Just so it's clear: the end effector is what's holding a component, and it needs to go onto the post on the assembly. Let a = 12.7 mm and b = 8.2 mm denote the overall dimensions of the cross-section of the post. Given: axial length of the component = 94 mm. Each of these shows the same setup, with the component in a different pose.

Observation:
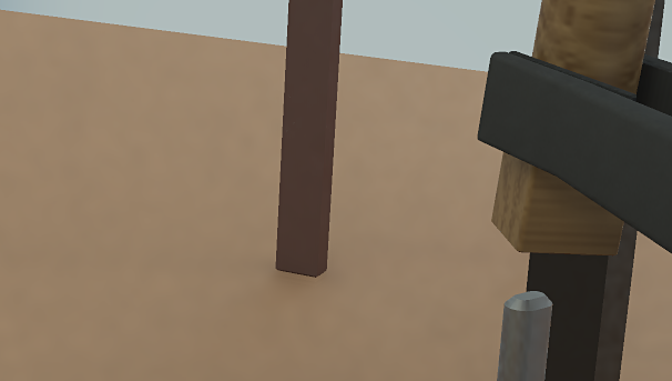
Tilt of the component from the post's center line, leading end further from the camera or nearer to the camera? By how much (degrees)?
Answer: 3 deg further
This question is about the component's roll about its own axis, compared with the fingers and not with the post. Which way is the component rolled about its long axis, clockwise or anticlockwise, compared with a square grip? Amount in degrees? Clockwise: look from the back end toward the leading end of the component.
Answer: 28 deg clockwise

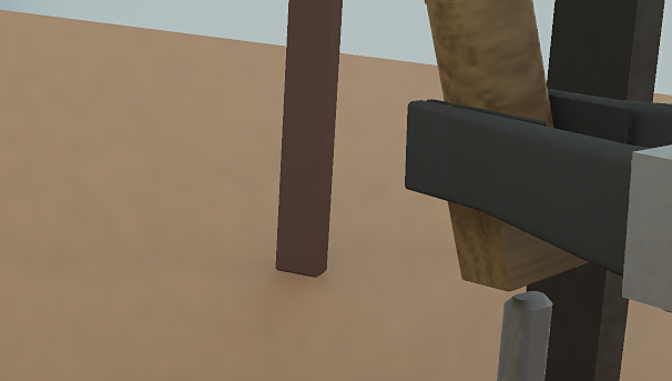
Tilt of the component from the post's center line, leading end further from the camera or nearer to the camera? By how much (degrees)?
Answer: 0 deg
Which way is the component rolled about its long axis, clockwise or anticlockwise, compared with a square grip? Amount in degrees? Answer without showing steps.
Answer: 12 deg clockwise

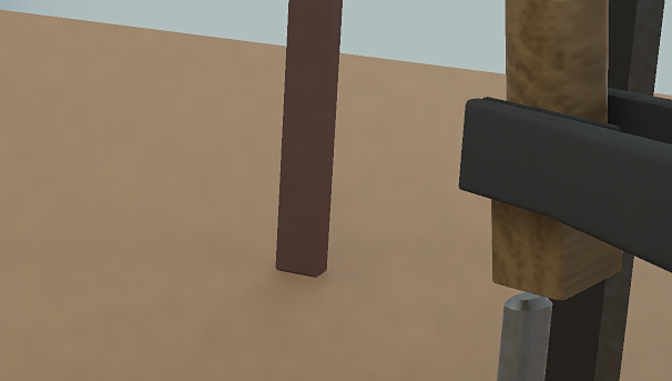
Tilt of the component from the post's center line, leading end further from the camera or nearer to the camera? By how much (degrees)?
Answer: 4 deg further
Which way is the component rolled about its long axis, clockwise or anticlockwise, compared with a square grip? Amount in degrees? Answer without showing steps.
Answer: 0 deg

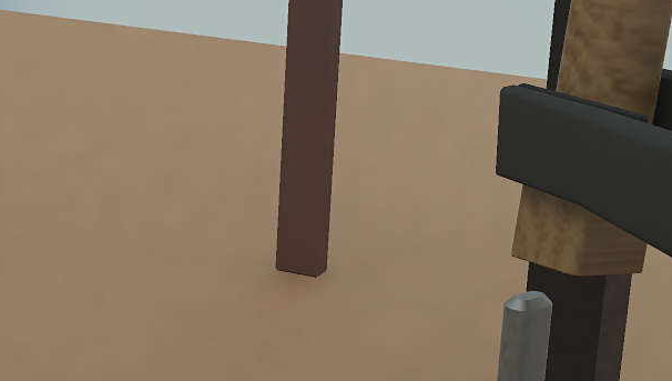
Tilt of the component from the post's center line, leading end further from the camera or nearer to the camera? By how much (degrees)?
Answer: 7 deg nearer
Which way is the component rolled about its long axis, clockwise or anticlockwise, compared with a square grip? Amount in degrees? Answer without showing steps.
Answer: 0 deg

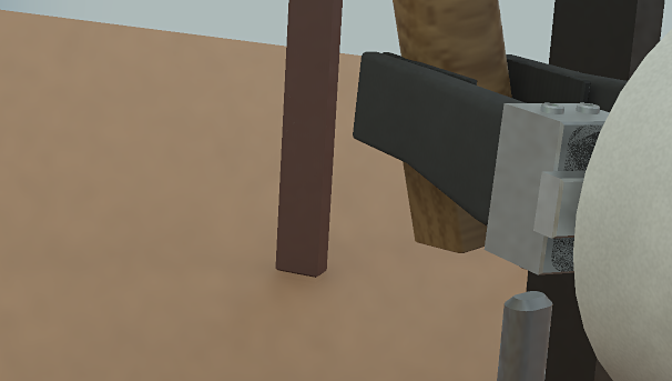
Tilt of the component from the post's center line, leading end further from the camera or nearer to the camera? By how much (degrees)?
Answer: 1 deg nearer
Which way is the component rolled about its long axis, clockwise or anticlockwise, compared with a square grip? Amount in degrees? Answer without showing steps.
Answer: 1 deg clockwise

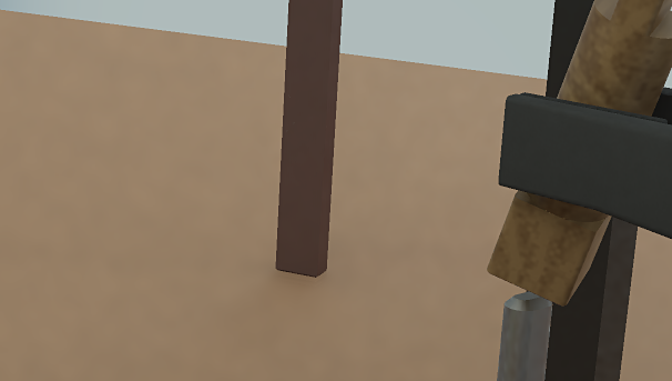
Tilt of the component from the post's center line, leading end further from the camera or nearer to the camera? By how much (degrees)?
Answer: 11 deg further
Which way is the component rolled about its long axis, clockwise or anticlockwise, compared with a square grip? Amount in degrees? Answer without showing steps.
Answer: 17 deg anticlockwise

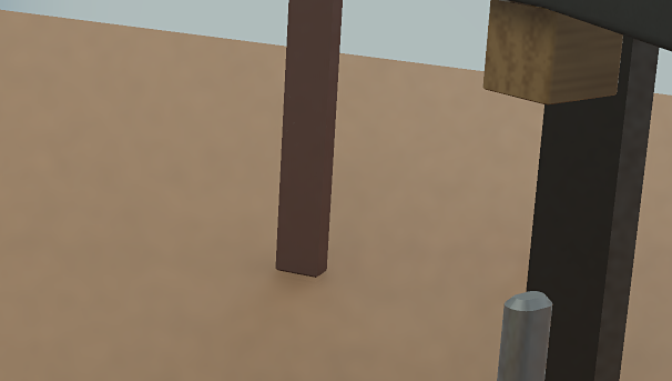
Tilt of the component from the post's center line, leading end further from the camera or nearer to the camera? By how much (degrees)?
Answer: 0 deg

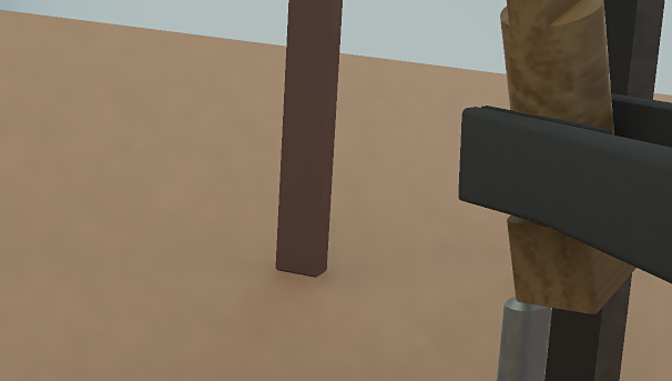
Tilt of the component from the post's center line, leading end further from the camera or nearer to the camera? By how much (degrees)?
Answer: 12 deg further
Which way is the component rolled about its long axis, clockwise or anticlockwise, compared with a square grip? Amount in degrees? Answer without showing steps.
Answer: 16 deg anticlockwise
